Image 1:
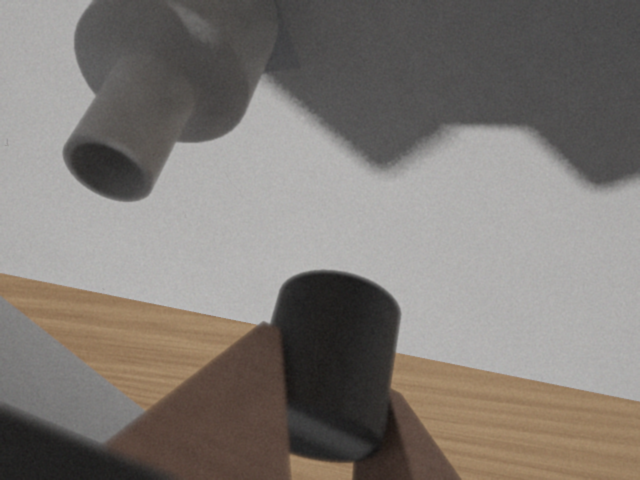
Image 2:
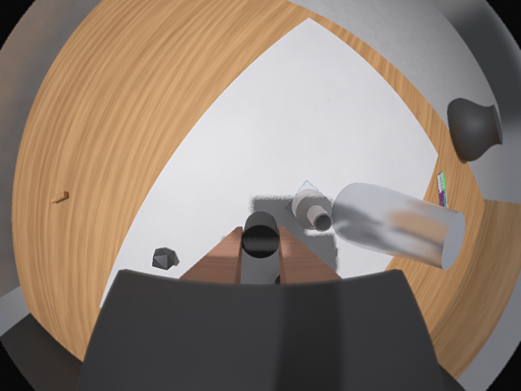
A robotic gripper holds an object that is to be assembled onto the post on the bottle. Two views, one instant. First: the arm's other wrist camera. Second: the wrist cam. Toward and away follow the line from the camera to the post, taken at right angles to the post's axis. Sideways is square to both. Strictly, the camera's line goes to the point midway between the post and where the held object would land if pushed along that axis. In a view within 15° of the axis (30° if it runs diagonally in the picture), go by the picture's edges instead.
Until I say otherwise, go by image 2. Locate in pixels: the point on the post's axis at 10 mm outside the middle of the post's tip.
(328, 228)

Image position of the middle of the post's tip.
(323, 222)

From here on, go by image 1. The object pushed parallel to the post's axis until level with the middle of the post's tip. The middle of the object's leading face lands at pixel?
(341, 298)

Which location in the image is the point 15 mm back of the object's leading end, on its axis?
(320, 392)

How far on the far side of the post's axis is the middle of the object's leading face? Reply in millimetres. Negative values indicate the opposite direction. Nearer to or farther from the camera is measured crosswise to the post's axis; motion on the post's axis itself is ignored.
+9.9

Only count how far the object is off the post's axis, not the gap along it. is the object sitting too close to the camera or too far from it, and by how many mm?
too far from the camera, 9.9 mm

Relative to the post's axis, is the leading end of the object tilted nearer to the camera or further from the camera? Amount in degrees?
0°

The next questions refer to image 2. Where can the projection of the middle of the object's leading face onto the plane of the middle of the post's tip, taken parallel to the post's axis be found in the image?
(260, 225)

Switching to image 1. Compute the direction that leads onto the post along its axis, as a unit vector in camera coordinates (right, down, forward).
[0.21, -0.77, 0.60]

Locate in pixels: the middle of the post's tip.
(107, 171)

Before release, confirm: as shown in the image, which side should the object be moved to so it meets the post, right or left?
Left

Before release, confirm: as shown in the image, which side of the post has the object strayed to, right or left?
Right

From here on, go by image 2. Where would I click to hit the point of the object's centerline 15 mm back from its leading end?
(260, 236)

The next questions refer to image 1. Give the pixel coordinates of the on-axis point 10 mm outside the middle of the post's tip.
(77, 225)

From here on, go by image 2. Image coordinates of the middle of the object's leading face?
(260, 226)

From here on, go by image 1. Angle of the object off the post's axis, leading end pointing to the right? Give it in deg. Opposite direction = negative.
-1

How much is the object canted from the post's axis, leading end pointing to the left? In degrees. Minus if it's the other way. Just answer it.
+1

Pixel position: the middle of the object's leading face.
(339, 305)
